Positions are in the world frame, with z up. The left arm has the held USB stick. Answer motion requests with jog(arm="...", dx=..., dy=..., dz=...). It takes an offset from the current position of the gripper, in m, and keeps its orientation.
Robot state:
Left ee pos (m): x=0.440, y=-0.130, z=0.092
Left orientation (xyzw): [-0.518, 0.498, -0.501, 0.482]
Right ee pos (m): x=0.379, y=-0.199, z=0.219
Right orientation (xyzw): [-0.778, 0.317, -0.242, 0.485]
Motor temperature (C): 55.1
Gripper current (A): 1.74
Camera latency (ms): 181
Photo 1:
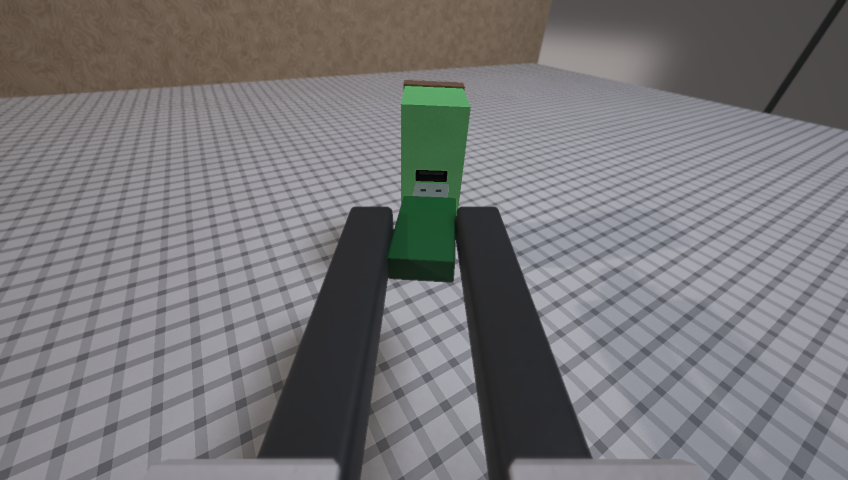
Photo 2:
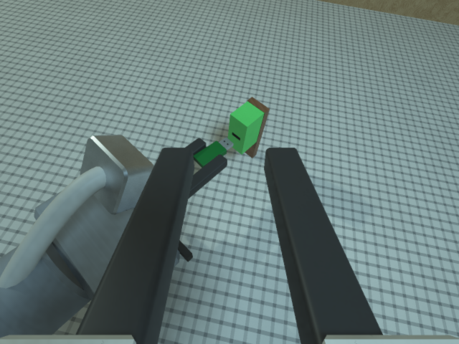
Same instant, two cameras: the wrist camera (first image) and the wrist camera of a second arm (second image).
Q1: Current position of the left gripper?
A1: x=0.440, y=-0.130, z=0.092

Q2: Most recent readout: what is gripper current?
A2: 1.74 A
